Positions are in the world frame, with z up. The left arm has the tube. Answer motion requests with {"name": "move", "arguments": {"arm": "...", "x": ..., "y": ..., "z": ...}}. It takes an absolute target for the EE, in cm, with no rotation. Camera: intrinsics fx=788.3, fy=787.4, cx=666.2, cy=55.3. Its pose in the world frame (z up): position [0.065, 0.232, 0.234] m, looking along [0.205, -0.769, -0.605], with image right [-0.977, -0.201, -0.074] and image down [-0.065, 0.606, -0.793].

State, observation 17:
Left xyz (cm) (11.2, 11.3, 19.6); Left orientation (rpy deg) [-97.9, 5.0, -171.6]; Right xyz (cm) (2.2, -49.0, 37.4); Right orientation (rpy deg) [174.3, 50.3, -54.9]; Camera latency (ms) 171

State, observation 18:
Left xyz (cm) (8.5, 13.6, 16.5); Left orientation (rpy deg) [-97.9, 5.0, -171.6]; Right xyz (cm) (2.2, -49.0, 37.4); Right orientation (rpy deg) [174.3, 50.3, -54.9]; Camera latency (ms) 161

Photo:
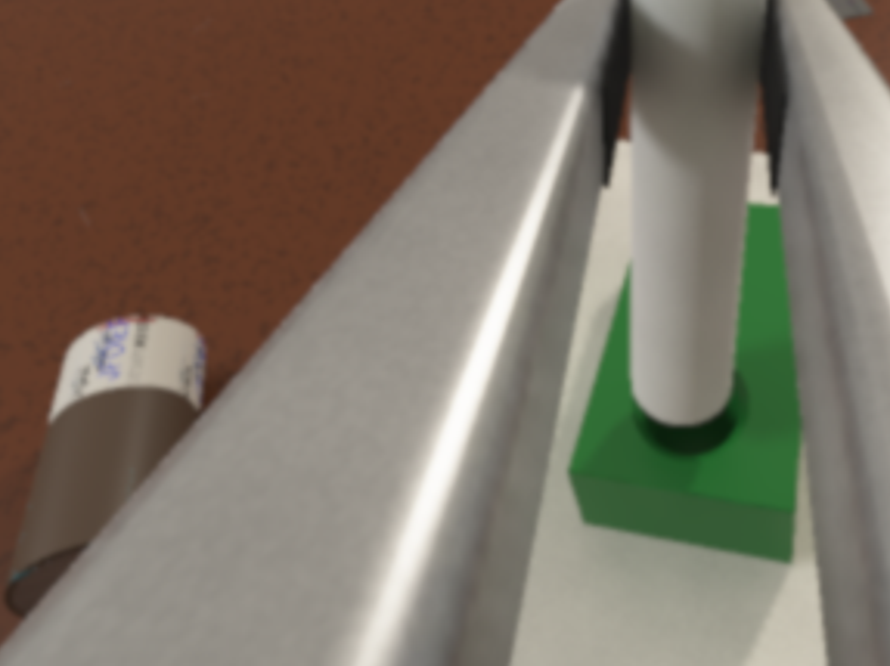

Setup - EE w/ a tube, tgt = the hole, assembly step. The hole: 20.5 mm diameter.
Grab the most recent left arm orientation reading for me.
[-97.9, 5.0, -171.6]

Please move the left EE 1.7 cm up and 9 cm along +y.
{"name": "move", "arguments": {"arm": "left", "x": 8.5, "y": 22.6, "z": 18.2}}

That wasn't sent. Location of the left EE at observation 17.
(11.2, 11.3, 19.6)
